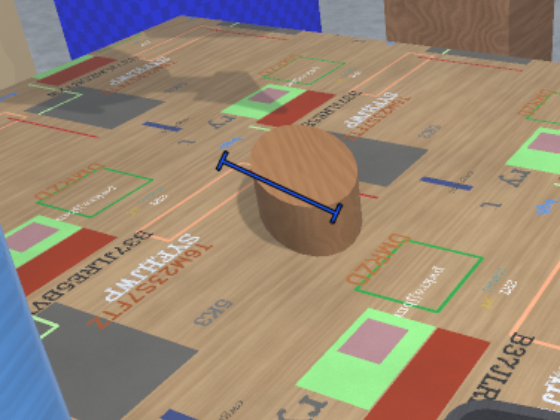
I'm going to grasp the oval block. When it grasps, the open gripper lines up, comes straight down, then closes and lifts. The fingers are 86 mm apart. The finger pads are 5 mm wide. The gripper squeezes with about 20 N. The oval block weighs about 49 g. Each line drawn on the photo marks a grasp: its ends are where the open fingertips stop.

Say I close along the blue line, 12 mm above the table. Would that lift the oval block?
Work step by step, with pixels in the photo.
Open fingertips: (222, 160) and (336, 213)
Way in: a finger hits the oval block at (332, 192).
Answer: No.
